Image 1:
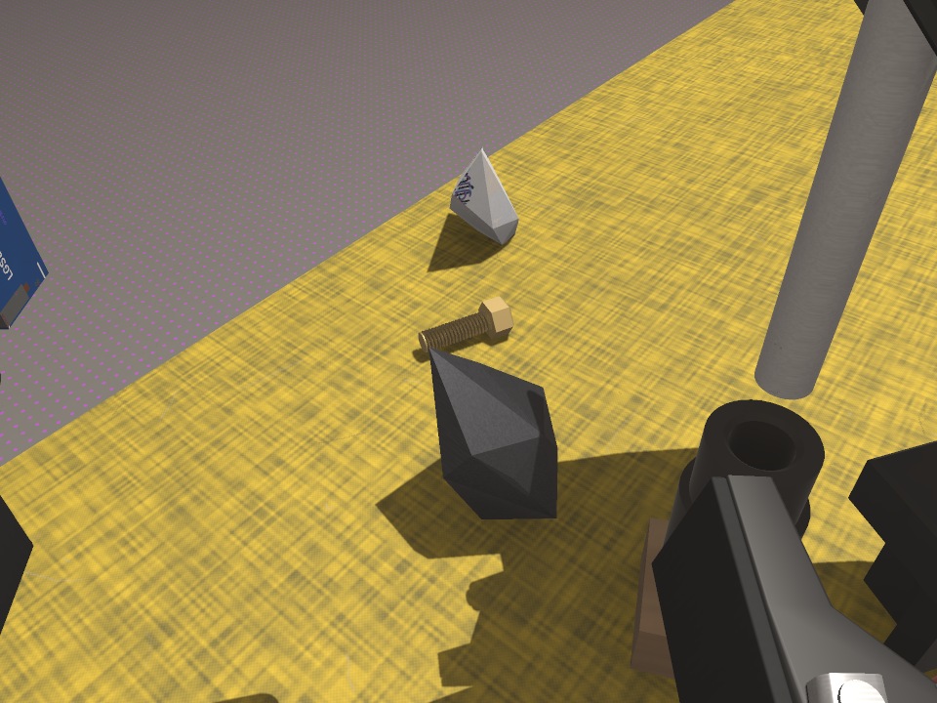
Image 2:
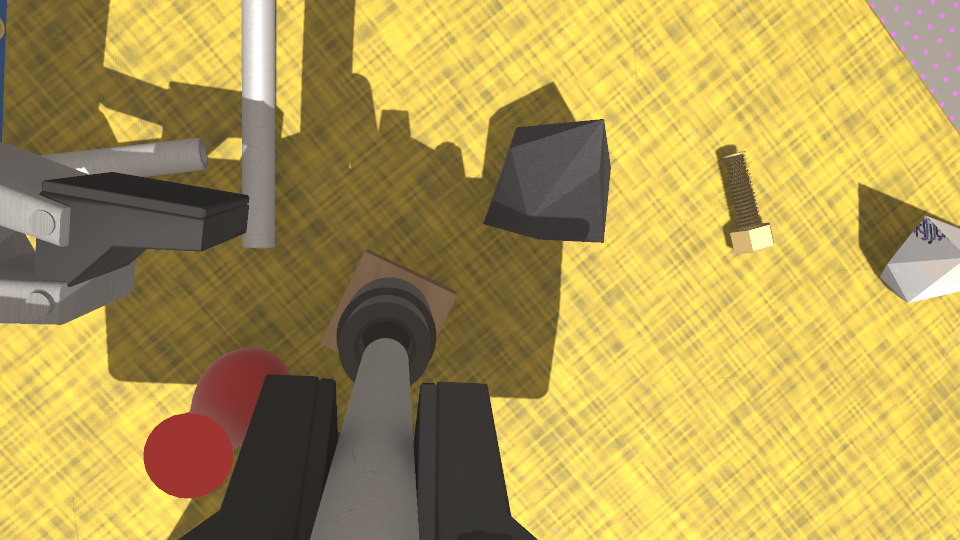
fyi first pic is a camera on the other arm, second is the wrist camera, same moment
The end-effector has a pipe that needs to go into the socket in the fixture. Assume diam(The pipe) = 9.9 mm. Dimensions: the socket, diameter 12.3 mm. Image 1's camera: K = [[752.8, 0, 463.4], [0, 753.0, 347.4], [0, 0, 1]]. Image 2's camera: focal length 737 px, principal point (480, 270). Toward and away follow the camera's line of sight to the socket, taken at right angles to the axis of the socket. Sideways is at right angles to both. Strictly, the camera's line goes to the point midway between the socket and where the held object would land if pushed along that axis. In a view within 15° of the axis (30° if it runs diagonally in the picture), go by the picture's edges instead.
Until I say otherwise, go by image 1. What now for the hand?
It's lined up and straight, so push it straight in.
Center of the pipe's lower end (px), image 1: (783, 379)
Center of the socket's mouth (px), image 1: (763, 441)
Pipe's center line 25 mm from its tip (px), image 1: (824, 262)
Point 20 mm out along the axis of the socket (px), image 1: (790, 364)
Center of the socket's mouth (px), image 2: (385, 348)
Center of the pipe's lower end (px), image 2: (385, 361)
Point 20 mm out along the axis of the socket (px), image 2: (382, 364)
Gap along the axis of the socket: 16.0 mm
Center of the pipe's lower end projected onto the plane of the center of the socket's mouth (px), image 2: (386, 348)
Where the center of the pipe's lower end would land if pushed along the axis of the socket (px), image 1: (762, 439)
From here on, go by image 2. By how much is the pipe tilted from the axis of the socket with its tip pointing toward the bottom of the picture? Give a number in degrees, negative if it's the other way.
0
